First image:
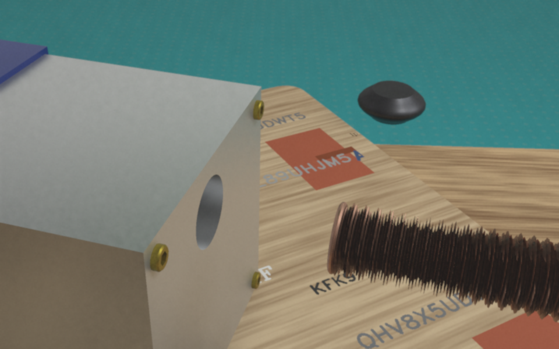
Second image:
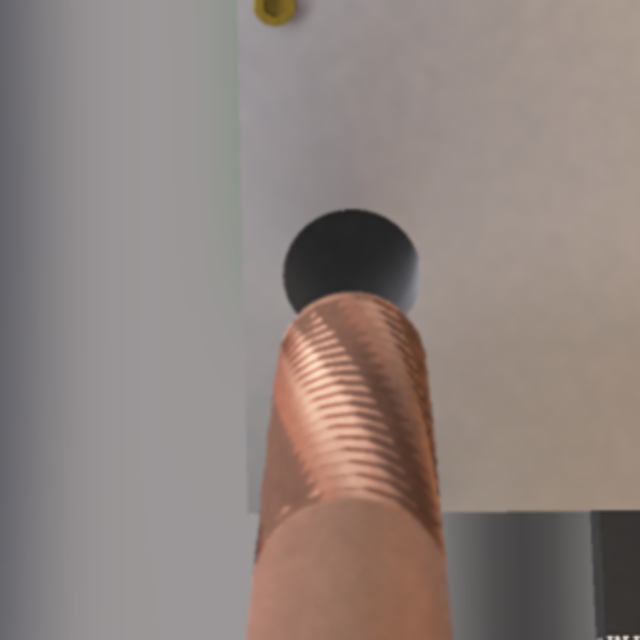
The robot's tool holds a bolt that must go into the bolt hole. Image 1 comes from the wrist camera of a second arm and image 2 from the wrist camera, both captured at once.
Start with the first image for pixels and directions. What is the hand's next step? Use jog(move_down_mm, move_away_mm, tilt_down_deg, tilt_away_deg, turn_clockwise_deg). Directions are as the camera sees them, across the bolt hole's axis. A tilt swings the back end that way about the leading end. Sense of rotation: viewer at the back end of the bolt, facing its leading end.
jog(-0.2, 0.2, 0, 0, 0)

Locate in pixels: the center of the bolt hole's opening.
(210, 212)

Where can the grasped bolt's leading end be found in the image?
(334, 237)

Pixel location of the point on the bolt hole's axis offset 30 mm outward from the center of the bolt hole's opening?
(317, 232)

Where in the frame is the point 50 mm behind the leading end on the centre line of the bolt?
(534, 276)

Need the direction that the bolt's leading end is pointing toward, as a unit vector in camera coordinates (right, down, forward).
[-0.96, -0.17, 0.22]

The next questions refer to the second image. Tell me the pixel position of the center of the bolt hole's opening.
(352, 275)

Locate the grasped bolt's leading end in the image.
(351, 359)

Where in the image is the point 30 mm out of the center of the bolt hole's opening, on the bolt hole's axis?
(351, 344)

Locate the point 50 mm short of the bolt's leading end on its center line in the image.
(350, 528)

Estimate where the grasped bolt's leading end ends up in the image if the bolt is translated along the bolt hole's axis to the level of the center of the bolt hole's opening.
(352, 277)

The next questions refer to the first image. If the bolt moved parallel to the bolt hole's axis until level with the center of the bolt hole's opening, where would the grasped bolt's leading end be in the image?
(209, 212)

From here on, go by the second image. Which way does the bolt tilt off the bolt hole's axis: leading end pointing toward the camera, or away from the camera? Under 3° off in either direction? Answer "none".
none
